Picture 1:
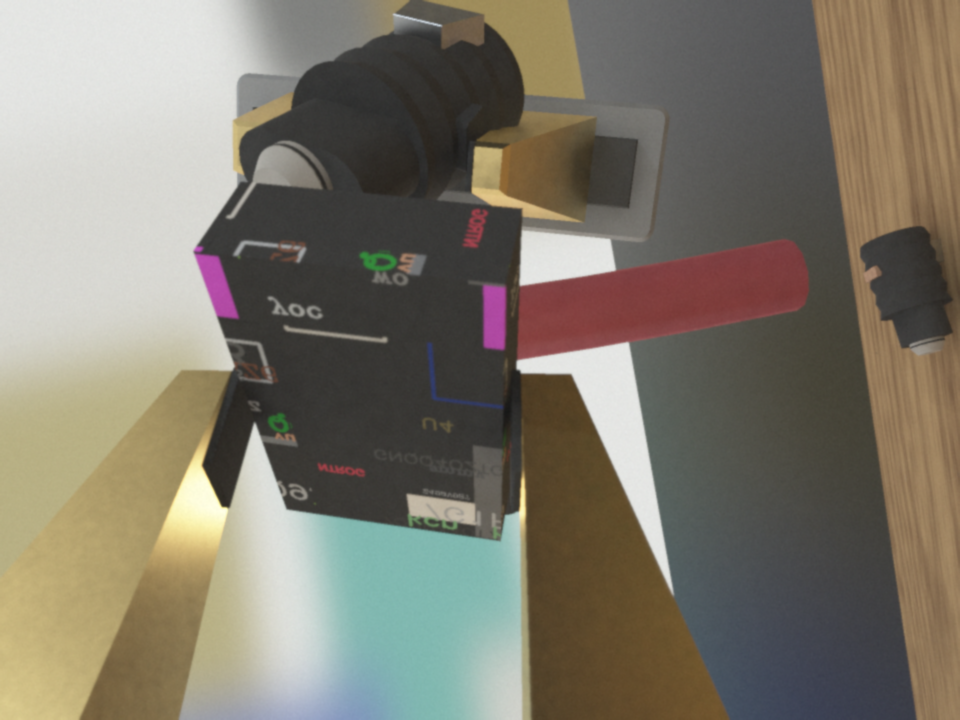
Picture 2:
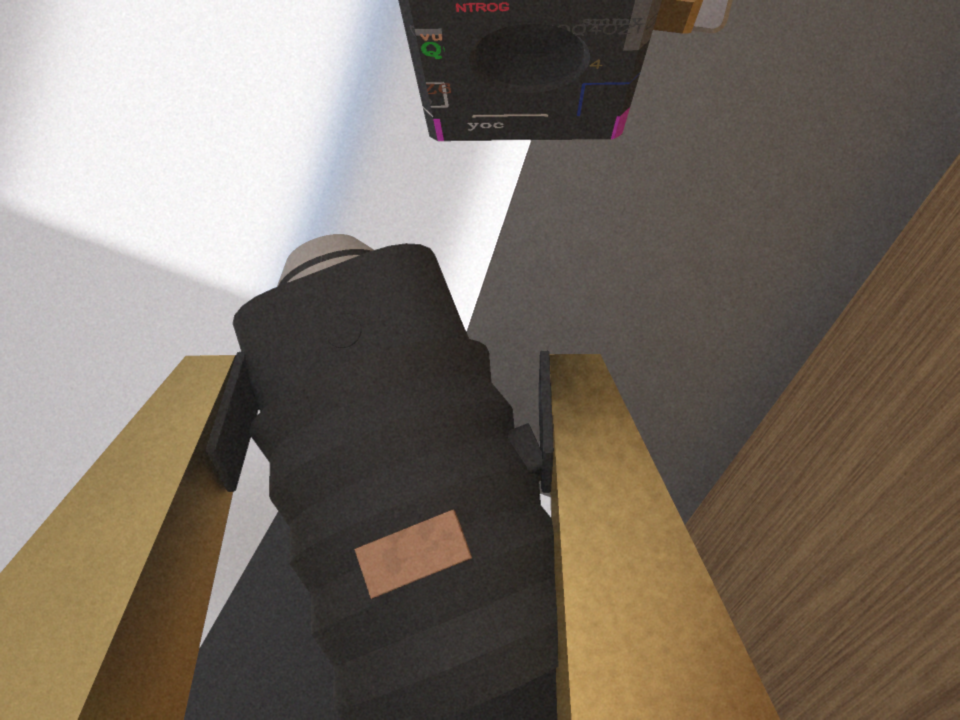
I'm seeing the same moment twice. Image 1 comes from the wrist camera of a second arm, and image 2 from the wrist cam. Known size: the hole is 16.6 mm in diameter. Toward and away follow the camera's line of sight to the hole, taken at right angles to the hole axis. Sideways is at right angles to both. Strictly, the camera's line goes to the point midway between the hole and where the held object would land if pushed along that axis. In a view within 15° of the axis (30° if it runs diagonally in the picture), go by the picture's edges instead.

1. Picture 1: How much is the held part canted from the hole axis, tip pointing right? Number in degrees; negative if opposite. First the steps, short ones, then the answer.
Tip at (276,197)
50 mm back along its center line: (433,104)
If it were straight, that would be at (354,69)
The difference has a component of 86.4 px right
At about 4.63 px/mm, that's 86.4 / 4.63 = 18.7 mm
Its tail end leans asin(18.7 / 50) = 22° that way, so its tip points left
Answer: -22
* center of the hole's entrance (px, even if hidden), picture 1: (402,340)
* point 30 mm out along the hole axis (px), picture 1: (442,222)
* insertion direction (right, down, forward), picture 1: [-0.17, 0.72, -0.68]
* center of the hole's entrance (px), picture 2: (529,61)
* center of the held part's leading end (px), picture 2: (323,255)
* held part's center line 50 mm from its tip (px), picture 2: (441,583)
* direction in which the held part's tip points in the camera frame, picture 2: [-0.36, -0.89, 0.27]
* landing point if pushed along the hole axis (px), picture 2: (331,71)
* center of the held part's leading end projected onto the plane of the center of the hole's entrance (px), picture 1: (208,308)
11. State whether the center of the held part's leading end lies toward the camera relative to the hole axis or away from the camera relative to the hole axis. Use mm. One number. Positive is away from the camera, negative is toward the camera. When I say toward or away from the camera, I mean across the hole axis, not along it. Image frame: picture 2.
+5.7
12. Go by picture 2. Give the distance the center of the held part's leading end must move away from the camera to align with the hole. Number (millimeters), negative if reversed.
-5.7
